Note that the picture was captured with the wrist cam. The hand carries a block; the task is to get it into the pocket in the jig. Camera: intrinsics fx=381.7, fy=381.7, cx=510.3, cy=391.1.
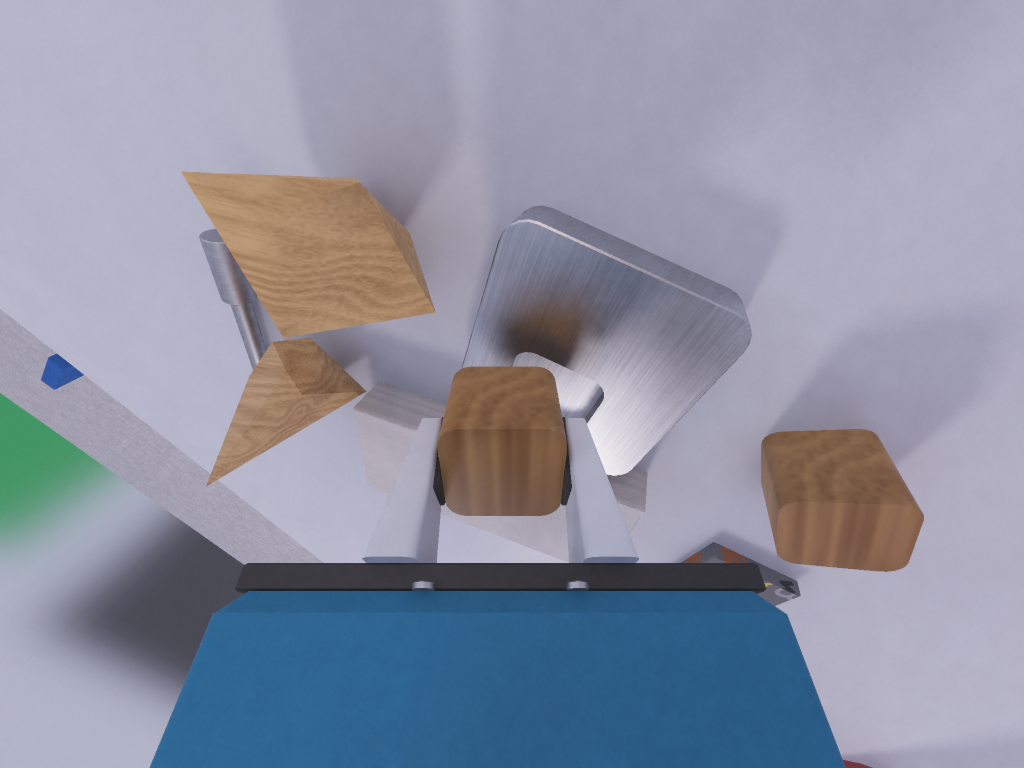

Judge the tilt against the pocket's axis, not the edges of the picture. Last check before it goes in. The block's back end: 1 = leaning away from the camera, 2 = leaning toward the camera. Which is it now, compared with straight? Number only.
2
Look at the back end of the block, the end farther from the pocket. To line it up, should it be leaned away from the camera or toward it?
Away
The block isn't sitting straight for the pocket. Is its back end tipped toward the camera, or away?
Toward
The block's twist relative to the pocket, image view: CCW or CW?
CCW
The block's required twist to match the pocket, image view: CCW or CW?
CW
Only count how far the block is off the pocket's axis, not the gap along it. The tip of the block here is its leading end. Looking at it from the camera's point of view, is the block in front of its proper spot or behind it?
front
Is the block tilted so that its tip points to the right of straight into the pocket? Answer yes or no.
no
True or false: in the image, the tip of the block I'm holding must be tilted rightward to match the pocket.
True
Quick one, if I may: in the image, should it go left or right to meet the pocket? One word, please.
right
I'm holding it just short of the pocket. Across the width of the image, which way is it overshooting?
To the left.
